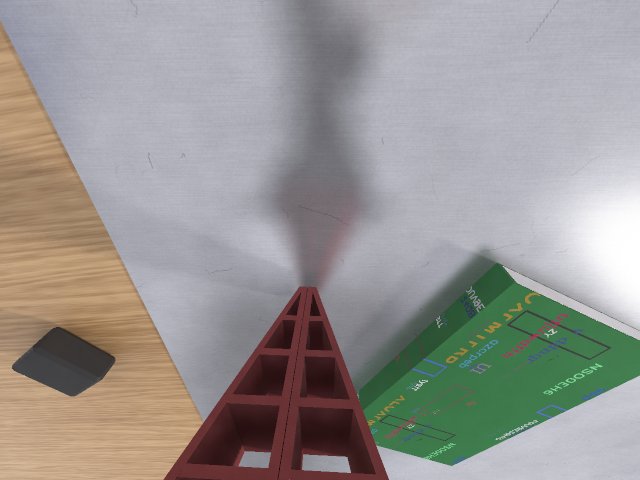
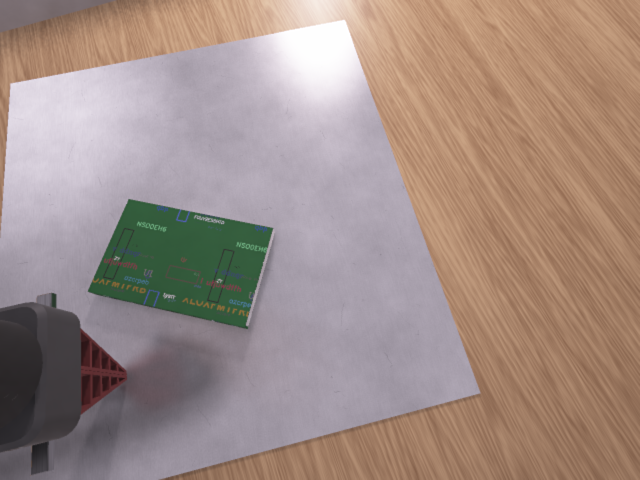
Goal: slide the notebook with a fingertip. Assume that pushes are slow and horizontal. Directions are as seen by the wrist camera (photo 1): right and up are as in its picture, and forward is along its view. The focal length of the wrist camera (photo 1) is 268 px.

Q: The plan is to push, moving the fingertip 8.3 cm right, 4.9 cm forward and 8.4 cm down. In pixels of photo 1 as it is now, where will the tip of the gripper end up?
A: (441, 413)

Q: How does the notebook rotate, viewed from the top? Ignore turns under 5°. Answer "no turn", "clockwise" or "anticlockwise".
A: anticlockwise
